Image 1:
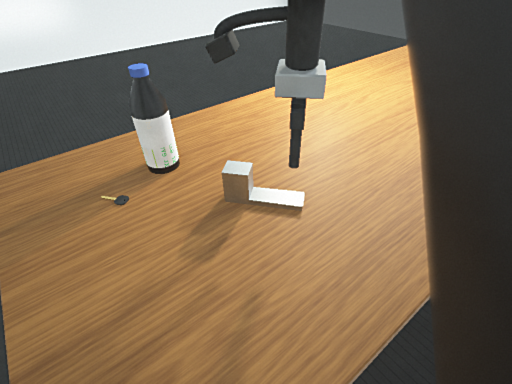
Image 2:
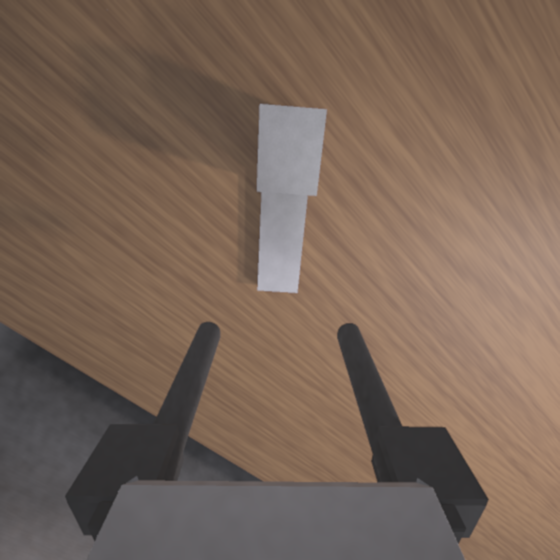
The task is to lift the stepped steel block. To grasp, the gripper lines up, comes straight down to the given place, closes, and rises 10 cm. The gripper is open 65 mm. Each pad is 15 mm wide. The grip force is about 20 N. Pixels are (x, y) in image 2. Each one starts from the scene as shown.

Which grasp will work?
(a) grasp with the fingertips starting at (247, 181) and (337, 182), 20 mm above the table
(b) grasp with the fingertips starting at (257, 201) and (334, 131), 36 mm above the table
(a)

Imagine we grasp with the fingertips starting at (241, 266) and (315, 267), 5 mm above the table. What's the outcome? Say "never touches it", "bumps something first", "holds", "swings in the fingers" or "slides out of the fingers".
swings in the fingers

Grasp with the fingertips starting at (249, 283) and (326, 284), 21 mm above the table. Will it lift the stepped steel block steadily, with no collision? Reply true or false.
false

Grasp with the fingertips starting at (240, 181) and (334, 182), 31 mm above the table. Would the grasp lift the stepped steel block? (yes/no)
yes
